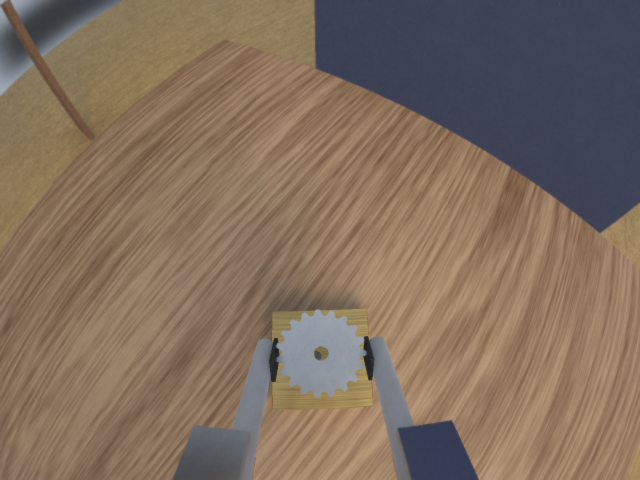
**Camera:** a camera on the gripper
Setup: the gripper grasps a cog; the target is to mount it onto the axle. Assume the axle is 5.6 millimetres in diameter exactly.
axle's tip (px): (315, 356)
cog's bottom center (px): (321, 354)
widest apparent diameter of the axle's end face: 11 px
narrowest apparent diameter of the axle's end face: 11 px
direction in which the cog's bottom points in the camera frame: [0.02, 0.39, 0.92]
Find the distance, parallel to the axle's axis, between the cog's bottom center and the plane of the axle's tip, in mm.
Hard to tell when looking along the axis: probably 7 to 25 mm. A side view would settle it.
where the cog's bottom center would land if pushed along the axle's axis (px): (321, 356)
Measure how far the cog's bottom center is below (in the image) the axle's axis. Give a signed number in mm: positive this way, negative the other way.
+0.1
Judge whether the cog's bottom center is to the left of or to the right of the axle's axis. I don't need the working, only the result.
right
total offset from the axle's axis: 2.7 mm
